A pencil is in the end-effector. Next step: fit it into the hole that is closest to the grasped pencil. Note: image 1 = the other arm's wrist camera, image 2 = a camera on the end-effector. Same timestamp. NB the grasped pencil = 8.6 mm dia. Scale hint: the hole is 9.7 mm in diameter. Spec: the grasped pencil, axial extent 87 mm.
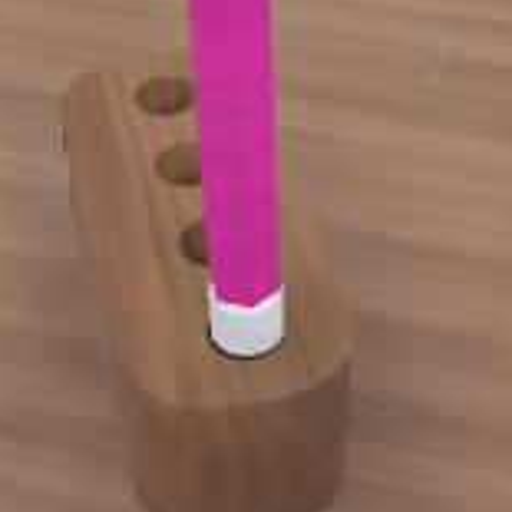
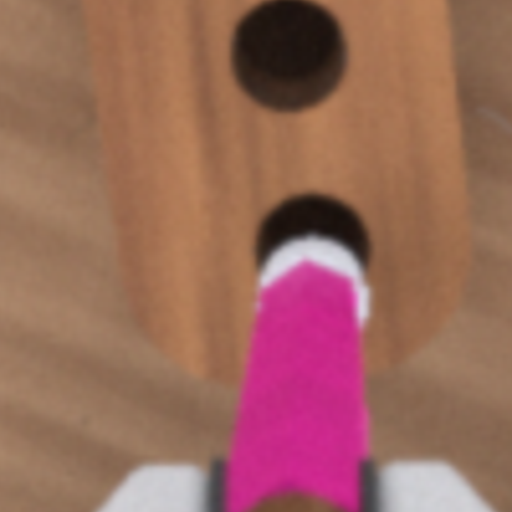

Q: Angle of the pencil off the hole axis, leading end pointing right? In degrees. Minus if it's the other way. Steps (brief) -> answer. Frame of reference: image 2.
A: Leading end at (312,288)
50 mm back along its center line: (301,458)
If it were straight, that would be at (323,470)
The difference has a component of 22.1 px left
At about 17.0 px/mm, that's 22.1 / 17.0 = 1.3 mm
Its tail end leans asin(1.3 / 50) = 1° that way, so its leading end points right
Final answer: +1
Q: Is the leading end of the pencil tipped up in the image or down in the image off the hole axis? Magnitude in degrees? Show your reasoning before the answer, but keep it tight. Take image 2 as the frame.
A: Leading end at (312,288)
50 mm back along its center line: (301,458)
If it were straight, that would be at (323,470)
The difference has a component of 12.6 px up in the image
At about 16.36 px/mm, that's 12.6 / 16.36 = 0.8 mm
Its tail end leans asin(0.8 / 50) = 1° that way, so its leading end points down in the image
Final answer: 1° down
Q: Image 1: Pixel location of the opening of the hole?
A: (245,330)
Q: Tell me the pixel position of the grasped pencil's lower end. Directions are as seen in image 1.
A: (247,334)
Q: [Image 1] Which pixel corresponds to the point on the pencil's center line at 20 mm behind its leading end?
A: (240,210)
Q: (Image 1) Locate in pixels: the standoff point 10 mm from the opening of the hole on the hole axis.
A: (243,272)
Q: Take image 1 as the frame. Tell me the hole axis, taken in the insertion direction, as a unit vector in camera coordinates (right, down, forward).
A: [0.09, 0.74, 0.67]
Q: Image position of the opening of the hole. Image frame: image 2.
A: (312,250)
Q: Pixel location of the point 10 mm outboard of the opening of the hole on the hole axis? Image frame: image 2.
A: (314,275)
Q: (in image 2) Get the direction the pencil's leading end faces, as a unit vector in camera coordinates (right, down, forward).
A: [0.03, -0.16, 0.99]
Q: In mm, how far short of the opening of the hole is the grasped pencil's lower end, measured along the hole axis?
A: 2.3 mm
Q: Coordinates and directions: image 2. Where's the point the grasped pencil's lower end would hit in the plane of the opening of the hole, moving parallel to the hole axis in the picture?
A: (312,282)
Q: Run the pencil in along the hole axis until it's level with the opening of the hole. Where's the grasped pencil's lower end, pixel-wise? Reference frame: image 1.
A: (247,347)
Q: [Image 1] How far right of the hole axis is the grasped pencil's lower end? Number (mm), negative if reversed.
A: +0.3
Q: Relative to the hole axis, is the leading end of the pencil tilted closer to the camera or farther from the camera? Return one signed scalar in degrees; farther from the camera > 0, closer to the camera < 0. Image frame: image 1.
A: -1
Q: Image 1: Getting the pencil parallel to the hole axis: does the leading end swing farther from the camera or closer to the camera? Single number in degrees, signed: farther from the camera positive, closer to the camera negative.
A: +1
